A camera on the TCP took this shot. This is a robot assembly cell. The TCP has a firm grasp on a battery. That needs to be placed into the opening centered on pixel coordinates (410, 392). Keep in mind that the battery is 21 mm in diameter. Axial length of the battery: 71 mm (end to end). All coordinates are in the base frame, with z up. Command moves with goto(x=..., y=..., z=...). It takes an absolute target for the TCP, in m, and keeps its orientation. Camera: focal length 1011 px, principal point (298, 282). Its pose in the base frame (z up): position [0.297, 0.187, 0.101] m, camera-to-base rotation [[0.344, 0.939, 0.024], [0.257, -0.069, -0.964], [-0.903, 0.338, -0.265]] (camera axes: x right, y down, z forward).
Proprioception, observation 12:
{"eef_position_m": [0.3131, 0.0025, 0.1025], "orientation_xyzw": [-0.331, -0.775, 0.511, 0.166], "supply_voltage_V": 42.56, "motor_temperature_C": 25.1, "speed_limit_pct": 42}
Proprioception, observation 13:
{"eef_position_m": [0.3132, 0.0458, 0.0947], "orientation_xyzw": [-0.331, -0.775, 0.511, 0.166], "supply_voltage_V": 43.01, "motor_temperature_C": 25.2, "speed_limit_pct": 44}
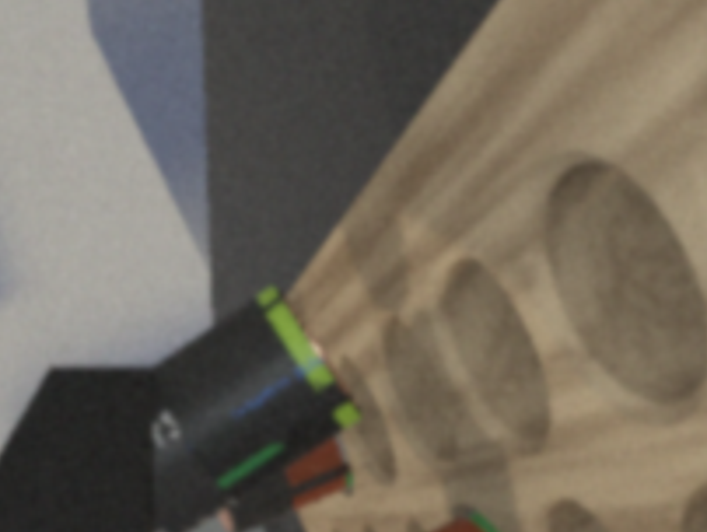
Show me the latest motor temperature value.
25.2 C
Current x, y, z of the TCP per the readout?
[0.3132, 0.0458, 0.0947]
